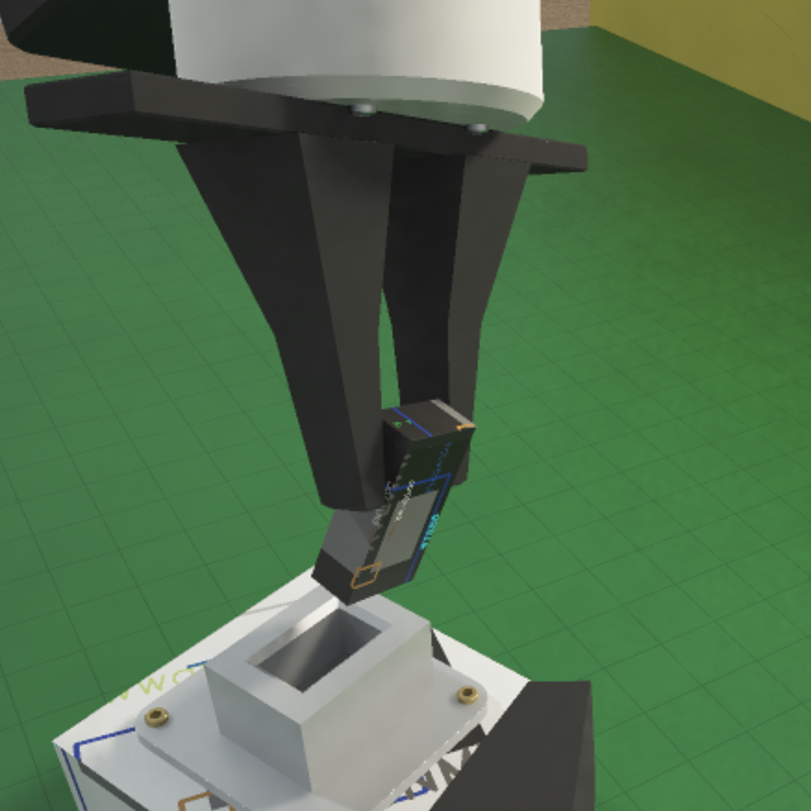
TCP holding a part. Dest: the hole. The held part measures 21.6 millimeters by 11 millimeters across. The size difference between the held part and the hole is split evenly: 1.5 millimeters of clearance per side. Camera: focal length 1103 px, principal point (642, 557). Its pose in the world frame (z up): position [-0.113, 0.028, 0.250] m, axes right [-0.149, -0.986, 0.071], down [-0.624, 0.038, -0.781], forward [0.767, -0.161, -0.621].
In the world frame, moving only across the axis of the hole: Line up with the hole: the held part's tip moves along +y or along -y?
+y
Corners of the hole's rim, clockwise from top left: (255, 659), (337, 601), (381, 626), (301, 687)
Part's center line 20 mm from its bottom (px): (391, 505)
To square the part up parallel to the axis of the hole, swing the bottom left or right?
Right
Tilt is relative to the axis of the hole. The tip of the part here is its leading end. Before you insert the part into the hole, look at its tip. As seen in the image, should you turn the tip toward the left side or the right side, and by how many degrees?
The right side, 22.3 degrees
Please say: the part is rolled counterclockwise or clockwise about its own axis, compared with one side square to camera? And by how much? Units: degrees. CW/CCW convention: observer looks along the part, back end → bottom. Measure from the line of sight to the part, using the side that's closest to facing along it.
31.9° clockwise
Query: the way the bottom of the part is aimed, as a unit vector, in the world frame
[-0.09, 0.37, -0.92]
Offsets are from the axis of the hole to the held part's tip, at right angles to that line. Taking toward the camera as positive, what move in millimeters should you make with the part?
1.3 mm
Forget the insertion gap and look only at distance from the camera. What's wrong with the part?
Too far from the camera.
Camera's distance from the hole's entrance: 26.0 cm
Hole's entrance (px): (320, 642)
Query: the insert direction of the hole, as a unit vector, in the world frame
[0.00, 0.00, -1.00]
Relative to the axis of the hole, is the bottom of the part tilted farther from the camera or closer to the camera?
Closer
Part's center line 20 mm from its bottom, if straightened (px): (354, 505)
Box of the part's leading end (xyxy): [310, 553, 412, 606]
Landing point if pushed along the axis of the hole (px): (369, 631)
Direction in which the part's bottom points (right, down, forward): [-0.42, 0.79, 0.44]
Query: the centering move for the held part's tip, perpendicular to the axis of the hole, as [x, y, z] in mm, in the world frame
[-2.8, 10.6, 0.0]
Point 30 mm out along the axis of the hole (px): (304, 537)
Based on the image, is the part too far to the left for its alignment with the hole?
No
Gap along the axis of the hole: 15.8 mm
